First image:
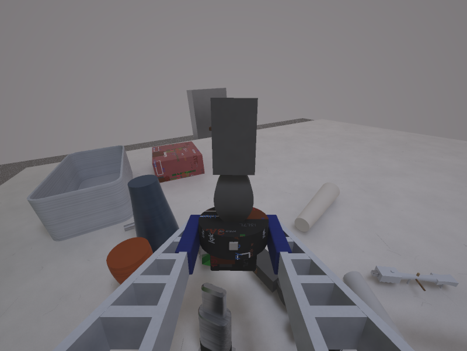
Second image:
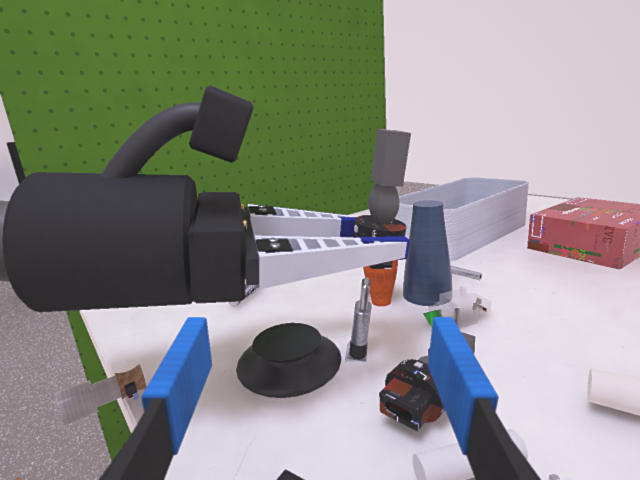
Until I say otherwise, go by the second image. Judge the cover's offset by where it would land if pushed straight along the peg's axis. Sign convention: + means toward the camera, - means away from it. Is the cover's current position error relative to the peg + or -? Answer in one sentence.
The error is +.
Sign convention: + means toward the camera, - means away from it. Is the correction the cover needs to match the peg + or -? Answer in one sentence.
The correction is -.
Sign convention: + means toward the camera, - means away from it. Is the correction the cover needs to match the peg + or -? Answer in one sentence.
The correction is -.
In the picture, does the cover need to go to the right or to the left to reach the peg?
It needs to go to the left.
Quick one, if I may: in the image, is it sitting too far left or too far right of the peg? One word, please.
right
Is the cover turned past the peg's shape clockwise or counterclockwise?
counterclockwise
